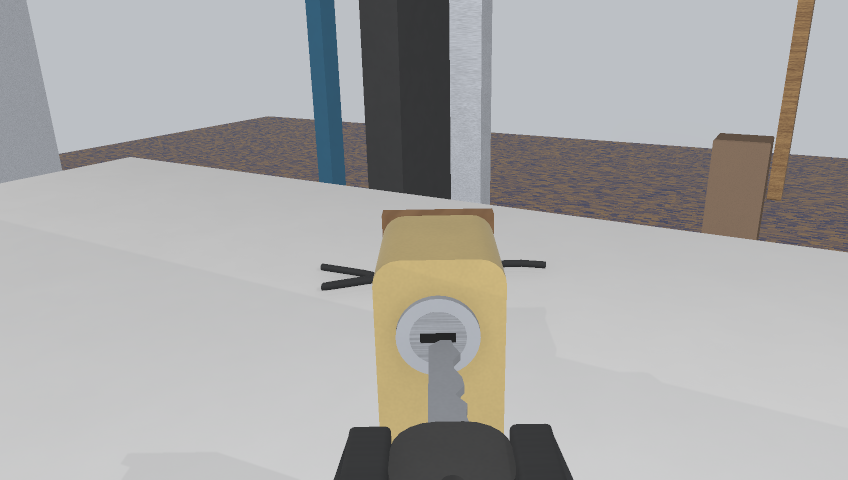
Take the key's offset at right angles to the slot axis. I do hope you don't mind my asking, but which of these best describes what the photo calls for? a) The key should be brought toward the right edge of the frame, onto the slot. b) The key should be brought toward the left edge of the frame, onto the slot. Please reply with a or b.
b
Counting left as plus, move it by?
1.7 mm
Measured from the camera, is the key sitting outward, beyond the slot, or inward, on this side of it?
Inward
